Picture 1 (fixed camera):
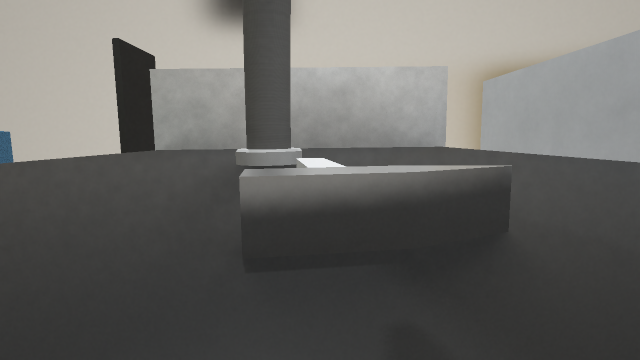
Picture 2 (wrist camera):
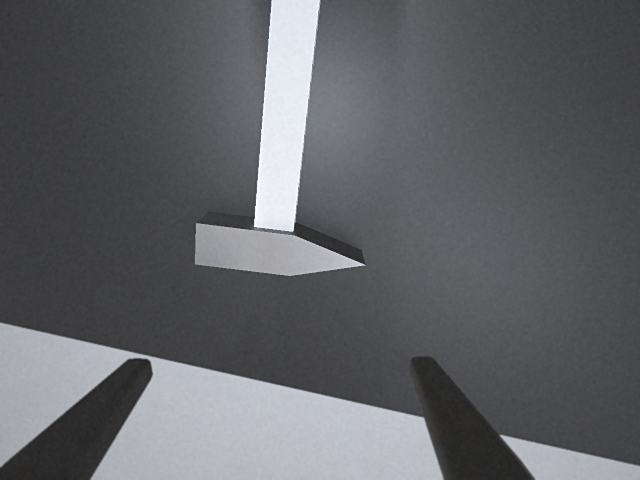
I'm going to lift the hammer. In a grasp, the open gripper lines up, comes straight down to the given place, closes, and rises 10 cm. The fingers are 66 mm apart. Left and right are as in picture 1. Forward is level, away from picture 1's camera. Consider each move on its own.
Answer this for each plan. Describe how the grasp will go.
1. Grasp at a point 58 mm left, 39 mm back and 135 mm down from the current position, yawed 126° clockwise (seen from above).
It slips out as the fingers close.
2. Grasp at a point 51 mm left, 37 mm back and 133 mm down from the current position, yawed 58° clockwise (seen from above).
It slips out as the fingers close.
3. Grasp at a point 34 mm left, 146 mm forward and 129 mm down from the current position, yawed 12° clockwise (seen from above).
It swings in the fingers, since they grip too far from its center of mass.
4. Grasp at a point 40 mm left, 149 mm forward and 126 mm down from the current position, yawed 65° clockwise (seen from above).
It slips out as the fingers close.
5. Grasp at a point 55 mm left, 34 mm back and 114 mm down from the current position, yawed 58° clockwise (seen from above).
The fingers miss it, and close on air.
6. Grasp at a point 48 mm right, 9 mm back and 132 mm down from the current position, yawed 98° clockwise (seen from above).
The fingers miss it, and close on air.
